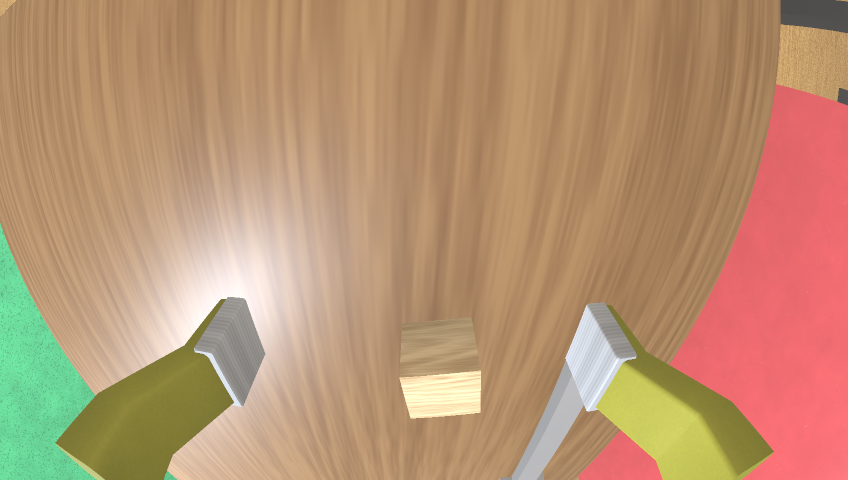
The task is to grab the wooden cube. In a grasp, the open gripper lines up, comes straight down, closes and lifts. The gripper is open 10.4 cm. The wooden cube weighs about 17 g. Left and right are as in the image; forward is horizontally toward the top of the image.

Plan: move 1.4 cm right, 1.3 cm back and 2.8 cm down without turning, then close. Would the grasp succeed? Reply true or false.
false

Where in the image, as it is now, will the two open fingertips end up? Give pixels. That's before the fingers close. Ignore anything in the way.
[321, 306] and [572, 307]

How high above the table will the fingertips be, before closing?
0.9 cm

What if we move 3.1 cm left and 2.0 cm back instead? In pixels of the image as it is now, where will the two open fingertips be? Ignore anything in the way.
[205, 358] and [476, 378]

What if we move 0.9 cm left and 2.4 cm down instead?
[259, 285] and [532, 291]
